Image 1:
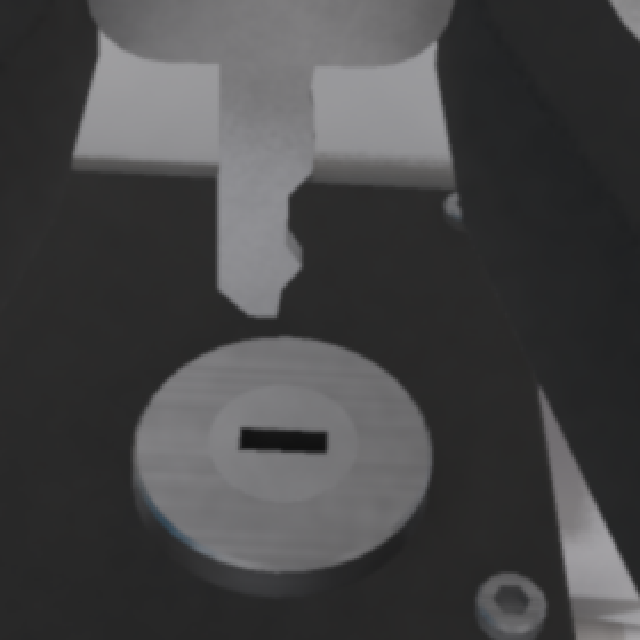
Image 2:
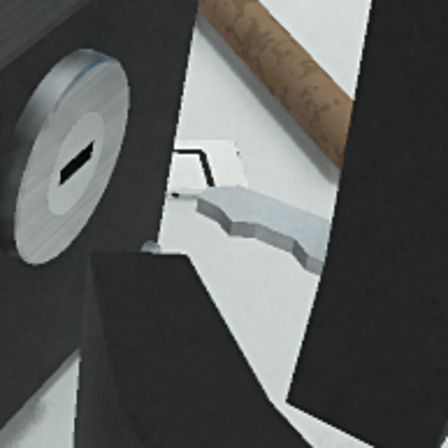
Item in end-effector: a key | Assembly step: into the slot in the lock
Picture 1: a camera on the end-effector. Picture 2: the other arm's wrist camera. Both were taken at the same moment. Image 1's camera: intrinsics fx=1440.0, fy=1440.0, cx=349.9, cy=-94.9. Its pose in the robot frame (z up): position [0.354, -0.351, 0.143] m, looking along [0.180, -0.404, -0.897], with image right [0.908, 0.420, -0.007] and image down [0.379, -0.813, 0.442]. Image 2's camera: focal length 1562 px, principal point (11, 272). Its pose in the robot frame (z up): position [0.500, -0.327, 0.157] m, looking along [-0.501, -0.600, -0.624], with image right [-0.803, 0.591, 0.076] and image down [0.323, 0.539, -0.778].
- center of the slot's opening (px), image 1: (283, 440)
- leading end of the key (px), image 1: (263, 306)
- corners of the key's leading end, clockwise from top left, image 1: (250, 297), (276, 297), (276, 316), (249, 315)
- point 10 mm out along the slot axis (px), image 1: (287, 358)
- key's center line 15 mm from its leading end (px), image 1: (266, 166)
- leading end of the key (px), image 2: (201, 199)
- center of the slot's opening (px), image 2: (76, 163)
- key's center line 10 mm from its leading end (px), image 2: (276, 229)
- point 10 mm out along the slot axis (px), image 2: (146, 192)
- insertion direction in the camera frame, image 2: [-0.84, -0.38, 0.37]
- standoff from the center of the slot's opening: 16.3 mm
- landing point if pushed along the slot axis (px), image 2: (85, 151)
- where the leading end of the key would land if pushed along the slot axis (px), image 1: (257, 443)
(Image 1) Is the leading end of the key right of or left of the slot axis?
left
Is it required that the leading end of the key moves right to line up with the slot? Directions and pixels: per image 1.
yes
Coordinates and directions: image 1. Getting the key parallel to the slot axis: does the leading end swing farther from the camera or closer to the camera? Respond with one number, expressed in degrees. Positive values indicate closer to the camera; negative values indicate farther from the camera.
1
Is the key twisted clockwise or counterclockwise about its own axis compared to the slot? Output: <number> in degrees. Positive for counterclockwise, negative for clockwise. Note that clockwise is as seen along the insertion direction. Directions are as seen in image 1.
2
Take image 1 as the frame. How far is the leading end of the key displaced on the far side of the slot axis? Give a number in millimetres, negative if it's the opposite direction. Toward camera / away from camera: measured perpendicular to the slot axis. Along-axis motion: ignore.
-0.4
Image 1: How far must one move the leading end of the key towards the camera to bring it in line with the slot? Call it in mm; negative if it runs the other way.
-0.4
